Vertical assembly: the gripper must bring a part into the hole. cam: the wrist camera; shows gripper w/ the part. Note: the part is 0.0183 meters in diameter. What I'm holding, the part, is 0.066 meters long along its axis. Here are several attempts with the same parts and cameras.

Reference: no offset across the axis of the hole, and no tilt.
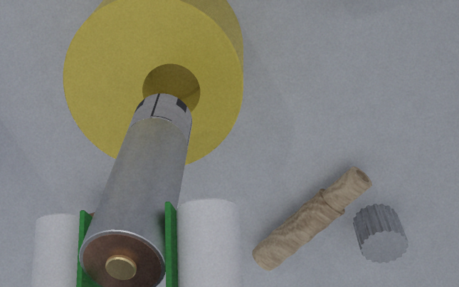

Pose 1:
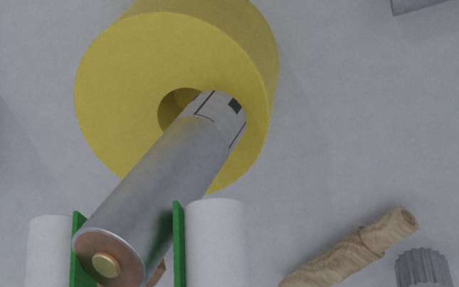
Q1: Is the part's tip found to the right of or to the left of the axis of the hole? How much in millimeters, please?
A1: 8.0 mm right
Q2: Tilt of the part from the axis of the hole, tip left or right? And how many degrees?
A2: 9.1° right
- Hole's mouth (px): (188, 118)
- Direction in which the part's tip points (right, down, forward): [0.46, -0.60, 0.66]

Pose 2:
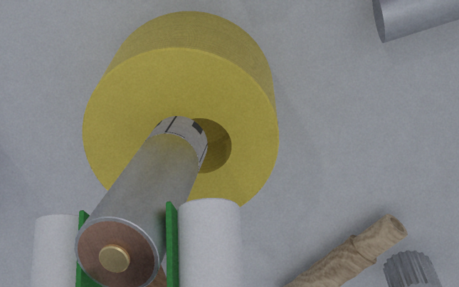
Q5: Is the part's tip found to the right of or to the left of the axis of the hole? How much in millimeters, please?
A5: 6.7 mm left
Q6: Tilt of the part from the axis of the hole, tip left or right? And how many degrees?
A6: 6.6° right
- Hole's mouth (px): (199, 146)
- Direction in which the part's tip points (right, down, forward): [0.27, -0.48, 0.83]

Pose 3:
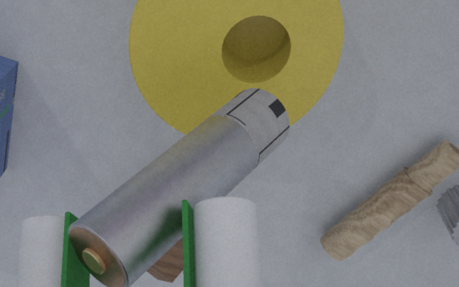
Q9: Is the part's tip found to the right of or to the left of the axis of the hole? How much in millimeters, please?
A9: 0.3 mm right
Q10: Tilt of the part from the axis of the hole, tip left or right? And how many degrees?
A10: 33.3° right
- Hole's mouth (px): (255, 50)
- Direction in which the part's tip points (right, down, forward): [0.67, -0.56, 0.49]

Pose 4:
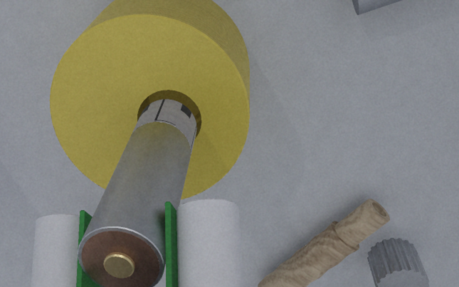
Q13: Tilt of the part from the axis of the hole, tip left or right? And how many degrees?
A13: 1.2° right
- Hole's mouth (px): (169, 120)
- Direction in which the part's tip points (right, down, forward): [0.20, -0.58, 0.79]

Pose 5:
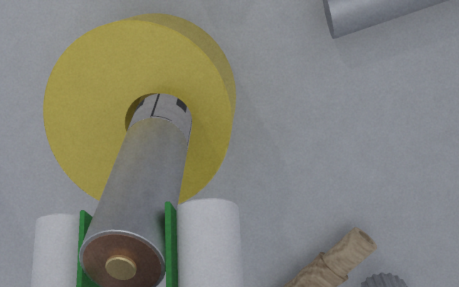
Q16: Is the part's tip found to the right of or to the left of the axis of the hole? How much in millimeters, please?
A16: 3.5 mm right
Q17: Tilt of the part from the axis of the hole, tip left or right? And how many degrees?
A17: 2.4° left
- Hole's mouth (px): (155, 124)
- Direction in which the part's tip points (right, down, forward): [0.17, -0.61, 0.77]

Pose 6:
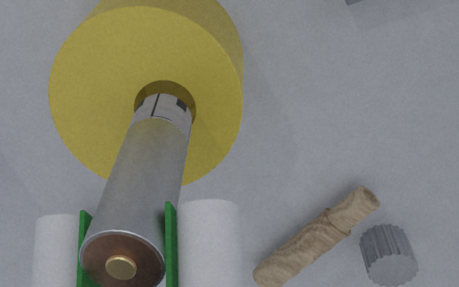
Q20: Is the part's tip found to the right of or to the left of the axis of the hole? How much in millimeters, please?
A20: 0.4 mm right
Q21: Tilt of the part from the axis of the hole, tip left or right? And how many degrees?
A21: 0.1° left
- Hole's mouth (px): (164, 110)
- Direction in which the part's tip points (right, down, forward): [0.17, -0.61, 0.77]

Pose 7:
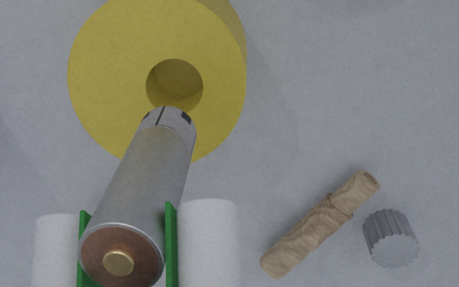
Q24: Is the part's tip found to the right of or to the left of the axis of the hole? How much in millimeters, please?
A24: 3.0 mm right
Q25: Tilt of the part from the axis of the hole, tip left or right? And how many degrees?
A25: 1.0° right
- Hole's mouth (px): (174, 88)
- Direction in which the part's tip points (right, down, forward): [0.20, -0.54, 0.82]
